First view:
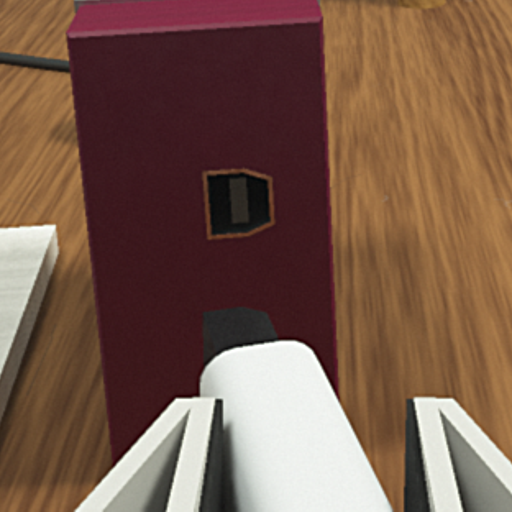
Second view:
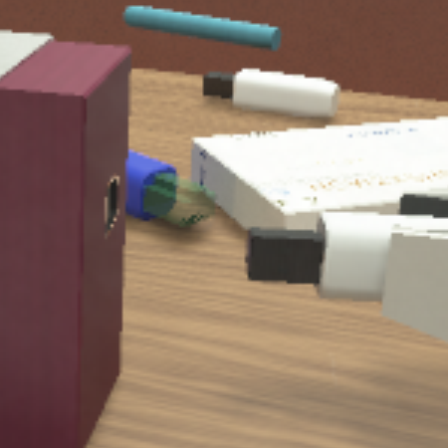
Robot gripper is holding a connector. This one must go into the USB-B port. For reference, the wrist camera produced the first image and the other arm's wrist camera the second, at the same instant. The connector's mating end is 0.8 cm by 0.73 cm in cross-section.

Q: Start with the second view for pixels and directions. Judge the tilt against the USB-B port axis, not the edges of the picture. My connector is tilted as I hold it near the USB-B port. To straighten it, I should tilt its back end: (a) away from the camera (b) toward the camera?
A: b

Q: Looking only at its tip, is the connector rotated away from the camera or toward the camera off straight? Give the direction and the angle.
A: Toward the camera, 11°

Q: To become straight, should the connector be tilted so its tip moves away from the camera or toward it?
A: It should be tilted so its tip moves away from the camera.

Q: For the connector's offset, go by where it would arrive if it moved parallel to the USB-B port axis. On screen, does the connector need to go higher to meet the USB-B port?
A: Yes

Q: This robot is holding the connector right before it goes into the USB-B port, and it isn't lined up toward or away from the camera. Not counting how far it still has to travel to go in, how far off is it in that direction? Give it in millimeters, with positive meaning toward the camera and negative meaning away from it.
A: -1.0 mm

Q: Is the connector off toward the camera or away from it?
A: away

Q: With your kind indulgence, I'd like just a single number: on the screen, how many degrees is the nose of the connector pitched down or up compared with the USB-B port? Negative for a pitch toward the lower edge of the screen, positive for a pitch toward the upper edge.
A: -3°

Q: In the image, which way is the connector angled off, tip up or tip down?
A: Tip down

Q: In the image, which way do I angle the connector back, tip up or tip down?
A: Tip up
